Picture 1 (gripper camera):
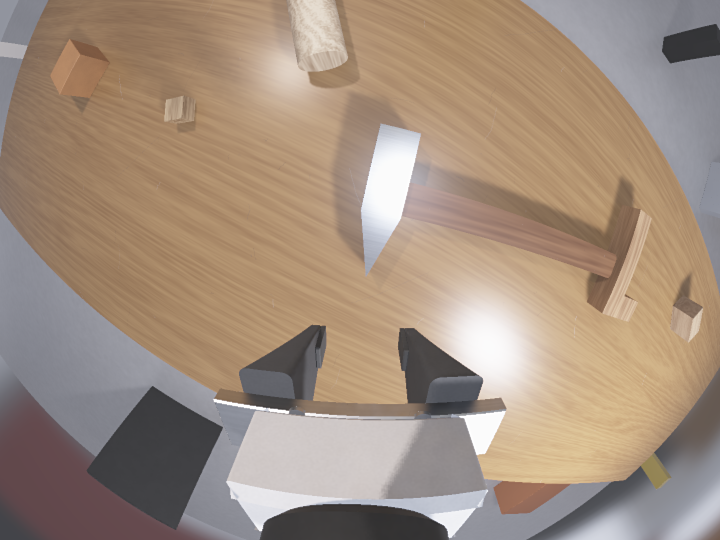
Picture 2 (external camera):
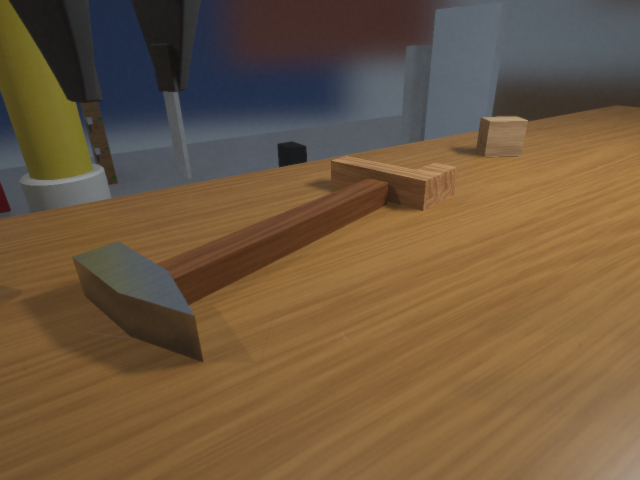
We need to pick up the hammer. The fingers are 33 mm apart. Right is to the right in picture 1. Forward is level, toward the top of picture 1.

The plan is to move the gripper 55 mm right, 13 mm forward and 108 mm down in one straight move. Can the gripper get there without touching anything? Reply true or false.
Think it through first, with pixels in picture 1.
Path of the gripper's tip: [362, 336] to [432, 249]
Height above the table: 135 mm to 26 mm
Nothing is in the way.
Answer: true
